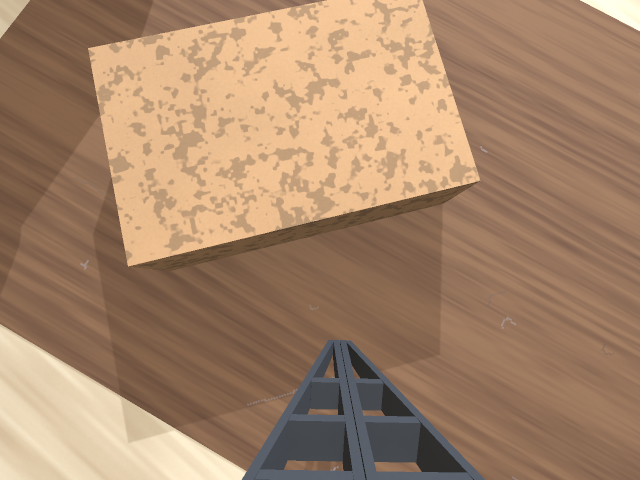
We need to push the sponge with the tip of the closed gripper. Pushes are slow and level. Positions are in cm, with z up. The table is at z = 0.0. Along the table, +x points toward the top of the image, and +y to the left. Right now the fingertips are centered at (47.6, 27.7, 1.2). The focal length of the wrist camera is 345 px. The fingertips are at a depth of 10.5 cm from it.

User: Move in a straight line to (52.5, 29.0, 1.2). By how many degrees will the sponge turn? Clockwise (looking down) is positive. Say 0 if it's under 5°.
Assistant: 0

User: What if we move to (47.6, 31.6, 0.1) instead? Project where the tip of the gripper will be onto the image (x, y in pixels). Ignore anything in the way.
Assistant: (218, 341)
